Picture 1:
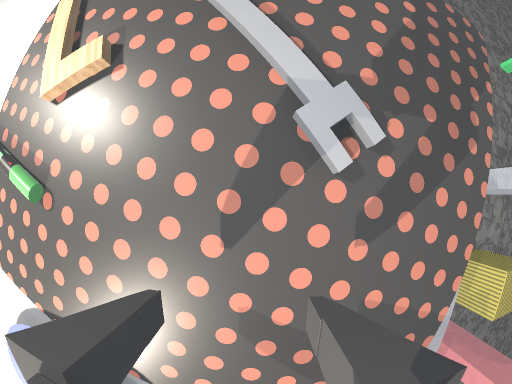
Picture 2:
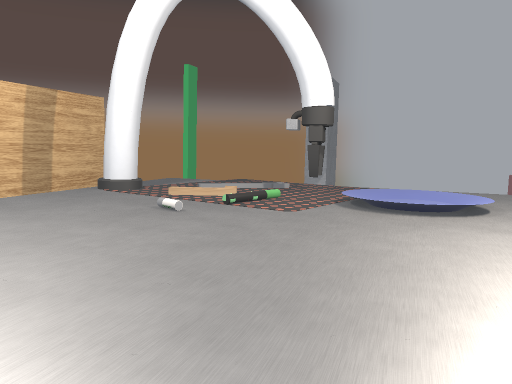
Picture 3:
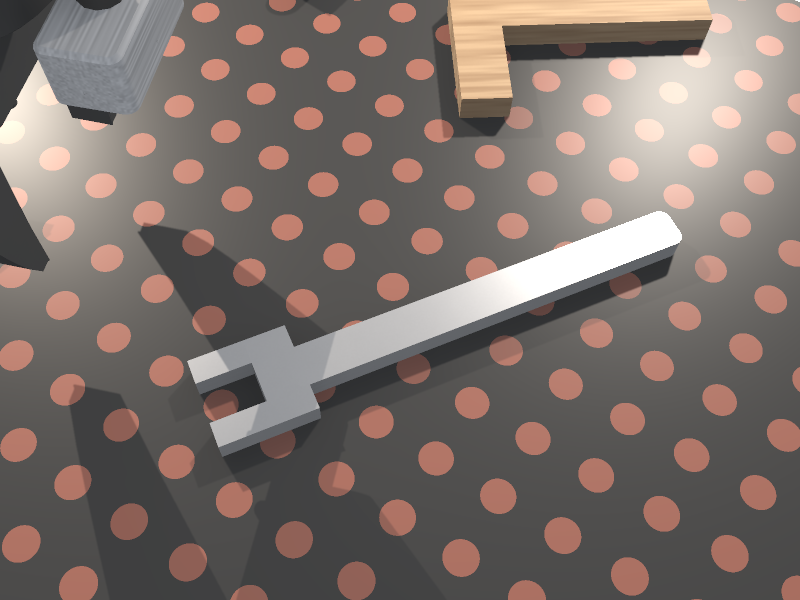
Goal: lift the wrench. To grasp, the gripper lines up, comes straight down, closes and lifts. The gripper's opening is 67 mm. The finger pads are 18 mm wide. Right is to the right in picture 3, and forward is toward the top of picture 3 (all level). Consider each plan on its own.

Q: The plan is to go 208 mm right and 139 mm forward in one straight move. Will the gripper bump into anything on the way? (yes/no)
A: no

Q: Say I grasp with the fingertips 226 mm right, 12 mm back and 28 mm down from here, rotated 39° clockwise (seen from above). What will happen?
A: A finger hits the wrench on the way in.

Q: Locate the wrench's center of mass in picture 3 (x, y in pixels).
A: [429, 322]

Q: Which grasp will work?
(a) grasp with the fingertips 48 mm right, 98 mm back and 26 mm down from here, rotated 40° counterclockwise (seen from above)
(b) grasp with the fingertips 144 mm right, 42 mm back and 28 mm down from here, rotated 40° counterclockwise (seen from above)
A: (b)

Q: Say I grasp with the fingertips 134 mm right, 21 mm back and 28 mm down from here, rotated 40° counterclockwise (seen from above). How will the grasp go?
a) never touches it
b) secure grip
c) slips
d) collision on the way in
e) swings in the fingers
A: d

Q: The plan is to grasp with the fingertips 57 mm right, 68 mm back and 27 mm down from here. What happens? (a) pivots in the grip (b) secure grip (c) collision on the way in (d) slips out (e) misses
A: a

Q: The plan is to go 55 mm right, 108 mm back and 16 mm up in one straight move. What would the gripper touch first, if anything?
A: Nothing

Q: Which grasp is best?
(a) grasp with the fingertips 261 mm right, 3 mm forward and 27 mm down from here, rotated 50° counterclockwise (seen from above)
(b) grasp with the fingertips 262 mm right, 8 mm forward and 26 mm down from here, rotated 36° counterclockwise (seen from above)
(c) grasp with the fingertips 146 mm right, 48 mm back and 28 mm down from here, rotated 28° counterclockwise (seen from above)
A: (c)

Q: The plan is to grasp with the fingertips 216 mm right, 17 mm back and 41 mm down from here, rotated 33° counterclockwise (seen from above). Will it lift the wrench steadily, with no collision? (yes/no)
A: no
